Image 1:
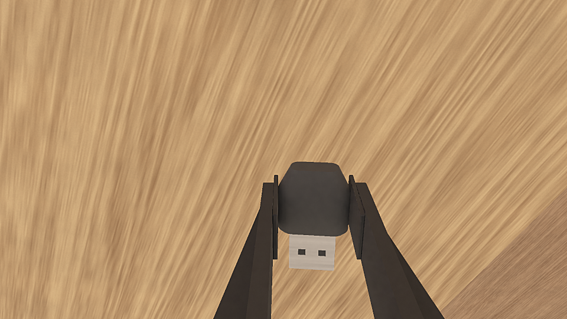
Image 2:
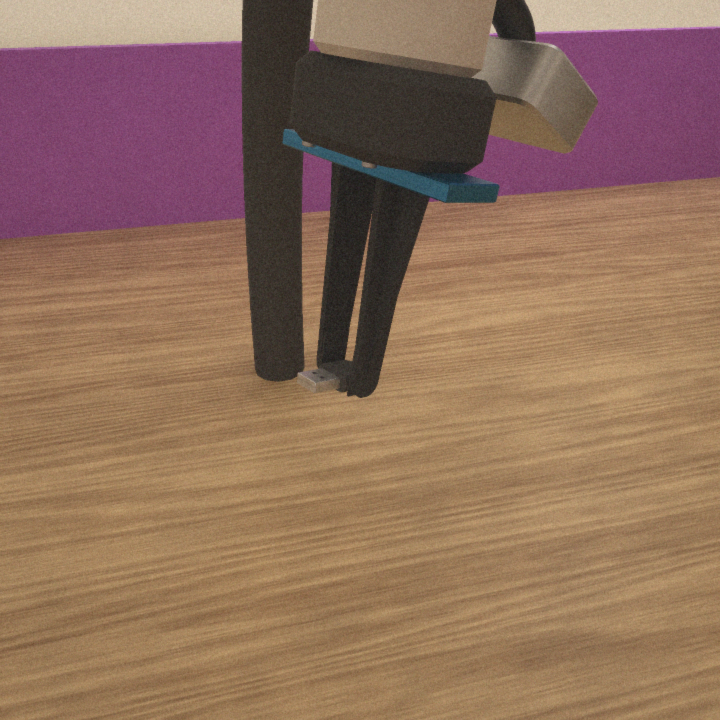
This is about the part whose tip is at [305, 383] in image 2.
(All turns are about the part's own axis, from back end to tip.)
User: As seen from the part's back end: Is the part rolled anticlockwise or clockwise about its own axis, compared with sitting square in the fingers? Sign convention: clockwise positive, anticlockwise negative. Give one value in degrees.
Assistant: 6
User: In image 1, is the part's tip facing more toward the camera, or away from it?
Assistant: Away
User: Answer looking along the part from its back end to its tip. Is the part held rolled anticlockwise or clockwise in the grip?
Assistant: Clockwise
